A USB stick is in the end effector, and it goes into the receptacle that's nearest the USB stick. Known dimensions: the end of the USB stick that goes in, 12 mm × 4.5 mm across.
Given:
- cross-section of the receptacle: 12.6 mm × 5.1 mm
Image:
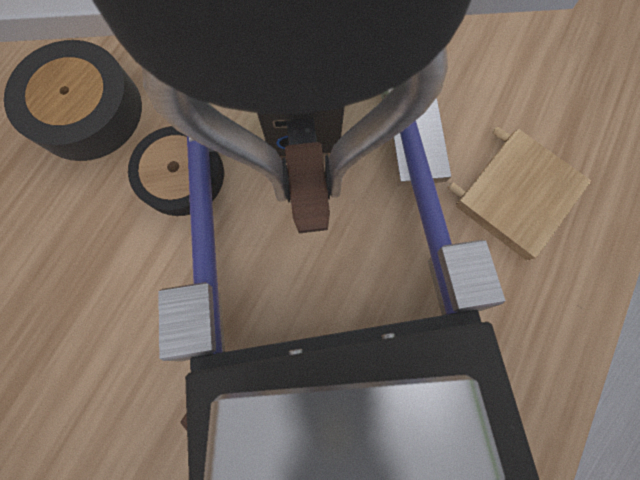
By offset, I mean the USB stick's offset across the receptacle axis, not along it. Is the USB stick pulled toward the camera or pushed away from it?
pulled
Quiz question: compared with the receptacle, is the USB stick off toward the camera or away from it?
Toward it
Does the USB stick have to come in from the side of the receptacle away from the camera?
No
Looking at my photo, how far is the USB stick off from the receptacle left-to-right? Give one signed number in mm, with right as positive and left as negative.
+4.9 mm
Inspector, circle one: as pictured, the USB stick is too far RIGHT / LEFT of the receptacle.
Right
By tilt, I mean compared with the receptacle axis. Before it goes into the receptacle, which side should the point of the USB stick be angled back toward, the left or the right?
It should be angled back toward the right.
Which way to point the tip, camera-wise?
Away from the camera.
